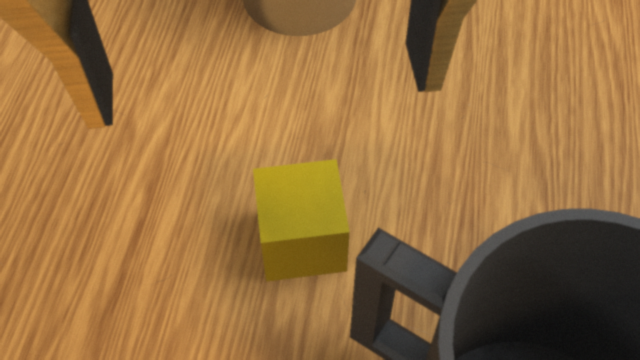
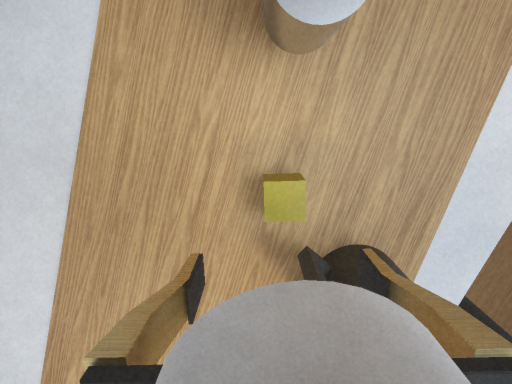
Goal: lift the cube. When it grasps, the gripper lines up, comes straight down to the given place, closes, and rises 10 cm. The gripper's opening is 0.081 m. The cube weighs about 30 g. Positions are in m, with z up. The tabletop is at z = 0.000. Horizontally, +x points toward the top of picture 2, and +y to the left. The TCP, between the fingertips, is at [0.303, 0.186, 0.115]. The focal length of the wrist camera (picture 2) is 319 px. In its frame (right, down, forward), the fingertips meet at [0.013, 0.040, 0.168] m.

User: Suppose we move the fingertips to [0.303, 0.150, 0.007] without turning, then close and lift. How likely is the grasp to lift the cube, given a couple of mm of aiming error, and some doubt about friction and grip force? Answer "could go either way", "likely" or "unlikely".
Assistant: unlikely
